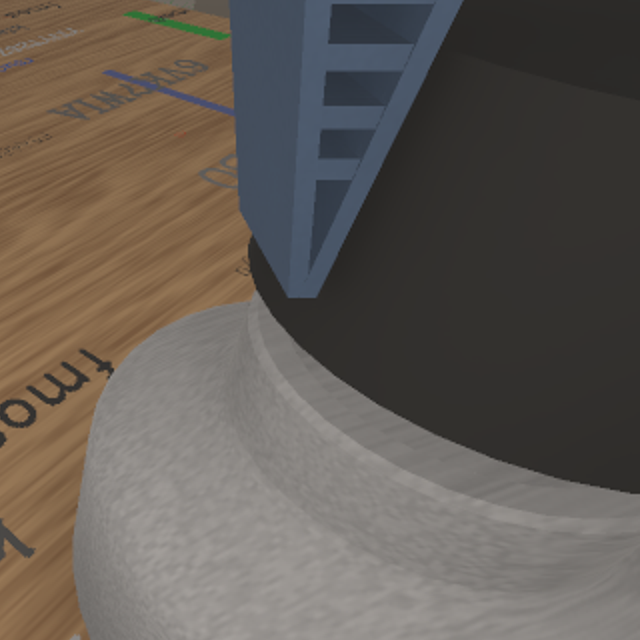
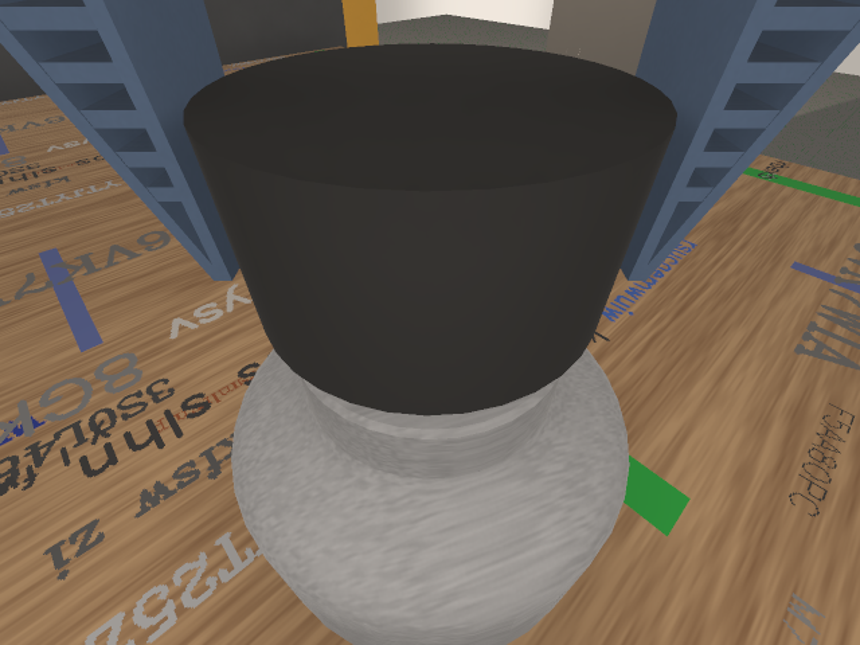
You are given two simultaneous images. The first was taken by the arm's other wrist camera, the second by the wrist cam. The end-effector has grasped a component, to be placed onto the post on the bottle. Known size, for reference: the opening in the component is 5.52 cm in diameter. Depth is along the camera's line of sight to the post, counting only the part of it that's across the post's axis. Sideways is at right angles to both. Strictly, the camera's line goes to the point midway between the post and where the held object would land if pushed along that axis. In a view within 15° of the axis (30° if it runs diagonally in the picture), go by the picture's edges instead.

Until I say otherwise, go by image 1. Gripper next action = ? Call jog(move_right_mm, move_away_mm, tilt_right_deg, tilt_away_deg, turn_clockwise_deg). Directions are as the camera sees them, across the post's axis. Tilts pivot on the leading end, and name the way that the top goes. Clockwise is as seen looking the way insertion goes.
jog(0.1, 0.0, 0, 0, 0)
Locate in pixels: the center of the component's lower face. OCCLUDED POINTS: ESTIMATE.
(497, 294)
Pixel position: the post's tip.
(459, 349)
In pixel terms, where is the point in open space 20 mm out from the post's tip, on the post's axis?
(552, 218)
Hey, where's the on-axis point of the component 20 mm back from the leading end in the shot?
(608, 137)
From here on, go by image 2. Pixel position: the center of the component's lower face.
(430, 278)
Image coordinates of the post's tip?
(430, 315)
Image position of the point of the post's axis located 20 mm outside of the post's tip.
(430, 227)
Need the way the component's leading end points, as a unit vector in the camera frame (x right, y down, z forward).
[0.00, 0.72, 0.69]
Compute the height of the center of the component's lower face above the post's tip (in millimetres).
9.3 mm
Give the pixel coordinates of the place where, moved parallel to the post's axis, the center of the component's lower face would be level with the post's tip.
(430, 315)
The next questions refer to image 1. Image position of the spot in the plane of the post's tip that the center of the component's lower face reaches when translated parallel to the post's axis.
(458, 349)
